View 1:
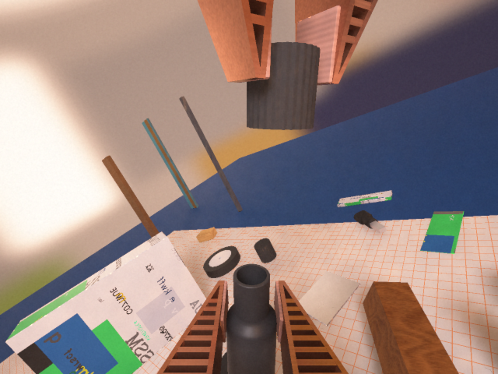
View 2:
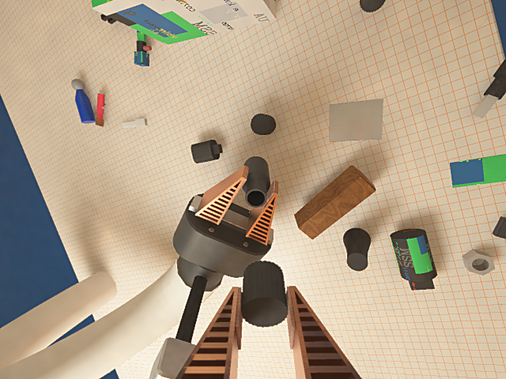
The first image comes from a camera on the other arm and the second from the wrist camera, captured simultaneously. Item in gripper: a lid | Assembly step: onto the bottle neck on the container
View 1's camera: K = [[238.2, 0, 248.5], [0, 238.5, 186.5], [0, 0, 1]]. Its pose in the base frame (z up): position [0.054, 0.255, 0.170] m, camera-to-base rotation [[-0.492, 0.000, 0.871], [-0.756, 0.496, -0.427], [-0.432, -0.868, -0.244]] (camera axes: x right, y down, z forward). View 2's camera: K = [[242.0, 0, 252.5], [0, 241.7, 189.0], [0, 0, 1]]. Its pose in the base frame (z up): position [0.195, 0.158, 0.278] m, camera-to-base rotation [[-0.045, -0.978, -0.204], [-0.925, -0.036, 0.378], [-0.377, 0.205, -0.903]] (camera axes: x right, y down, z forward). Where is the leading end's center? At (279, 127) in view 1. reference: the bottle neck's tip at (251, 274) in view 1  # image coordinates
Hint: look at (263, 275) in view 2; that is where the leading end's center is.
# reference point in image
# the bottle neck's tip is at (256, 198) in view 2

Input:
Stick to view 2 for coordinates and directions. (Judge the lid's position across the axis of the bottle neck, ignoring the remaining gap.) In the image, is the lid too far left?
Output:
No

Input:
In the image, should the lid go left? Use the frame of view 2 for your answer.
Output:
Yes

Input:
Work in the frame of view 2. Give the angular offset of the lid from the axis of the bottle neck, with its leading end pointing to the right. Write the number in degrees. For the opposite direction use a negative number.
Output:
0

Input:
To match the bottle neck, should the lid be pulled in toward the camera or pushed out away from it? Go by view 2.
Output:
Pulled in

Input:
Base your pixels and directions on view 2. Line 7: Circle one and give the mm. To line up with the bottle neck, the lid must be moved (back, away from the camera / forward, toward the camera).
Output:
Forward, toward the camera, 12.1 mm
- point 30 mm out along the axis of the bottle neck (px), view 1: (251, 214)
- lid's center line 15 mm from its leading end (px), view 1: (281, 79)
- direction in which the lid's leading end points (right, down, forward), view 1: [-0.01, 0.95, 0.32]
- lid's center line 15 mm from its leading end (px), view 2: (264, 298)
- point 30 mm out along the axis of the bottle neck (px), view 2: (256, 220)
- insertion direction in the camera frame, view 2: [0.01, -0.45, 0.89]
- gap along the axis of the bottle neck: 66.6 mm
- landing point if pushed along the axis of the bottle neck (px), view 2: (261, 211)
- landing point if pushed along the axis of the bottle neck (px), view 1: (273, 287)

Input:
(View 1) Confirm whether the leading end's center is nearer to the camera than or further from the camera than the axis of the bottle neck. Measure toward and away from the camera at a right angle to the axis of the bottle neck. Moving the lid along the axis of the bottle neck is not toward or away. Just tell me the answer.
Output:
nearer

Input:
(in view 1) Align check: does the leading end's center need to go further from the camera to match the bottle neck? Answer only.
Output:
yes

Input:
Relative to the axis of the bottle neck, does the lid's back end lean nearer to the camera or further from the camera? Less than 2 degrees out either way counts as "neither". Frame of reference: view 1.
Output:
neither
